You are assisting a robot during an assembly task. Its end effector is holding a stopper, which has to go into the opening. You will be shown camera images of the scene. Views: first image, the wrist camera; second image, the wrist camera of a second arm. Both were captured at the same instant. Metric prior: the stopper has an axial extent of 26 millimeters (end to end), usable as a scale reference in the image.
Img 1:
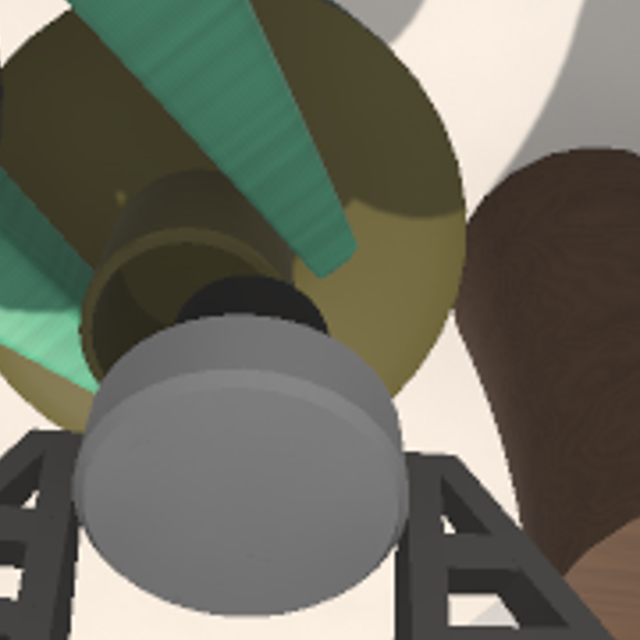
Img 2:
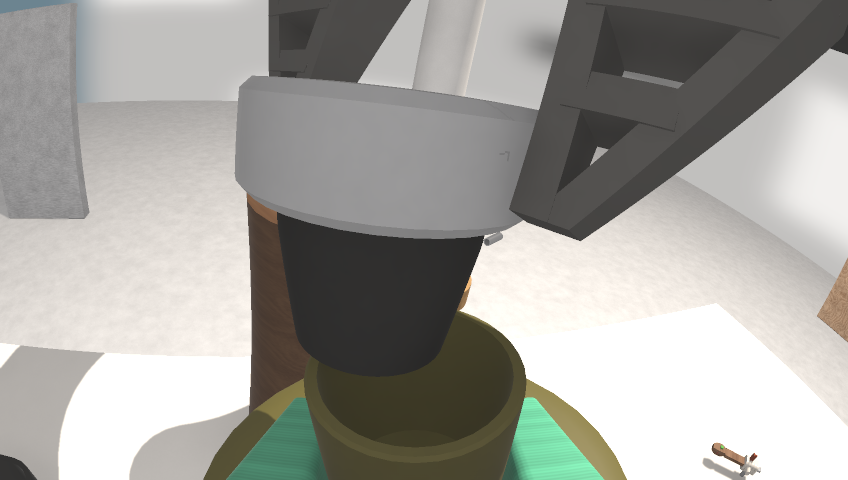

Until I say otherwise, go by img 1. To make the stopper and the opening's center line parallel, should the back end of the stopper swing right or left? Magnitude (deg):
1° right
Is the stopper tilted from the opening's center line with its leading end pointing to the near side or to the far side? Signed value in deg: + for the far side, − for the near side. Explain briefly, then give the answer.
If it were straight, the stopper would be seen about 24° from end-on
It's seen about 34° from end-on
Its back end leans 34 - 24 = 10° to the far side, so its leading end points to the near side
=> -10
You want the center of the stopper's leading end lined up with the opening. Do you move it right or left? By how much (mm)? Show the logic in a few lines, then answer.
Leading end at [250, 343], opening at [188, 335]
Gap along the axis ≈ 1.6 mm
Pushed straight in, it lands at [250, 336]
Its miss has a component of 62.2 px right
Scale that way ≈ 9.56 px/mm
Offset = 62.2 / 9.56 = 6.5 mm
=> 6.5 mm left
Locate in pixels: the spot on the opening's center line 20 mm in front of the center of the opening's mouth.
[173, 427]
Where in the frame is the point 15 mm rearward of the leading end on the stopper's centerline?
[244, 434]
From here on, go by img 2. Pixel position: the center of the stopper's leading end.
[369, 329]
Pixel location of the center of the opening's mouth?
[415, 367]
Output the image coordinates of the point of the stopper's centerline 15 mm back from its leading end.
[383, 197]
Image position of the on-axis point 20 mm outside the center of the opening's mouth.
[415, 182]
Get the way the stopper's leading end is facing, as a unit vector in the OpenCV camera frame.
[-0.13, 0.94, 0.32]
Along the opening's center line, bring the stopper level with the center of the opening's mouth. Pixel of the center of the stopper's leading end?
[370, 340]
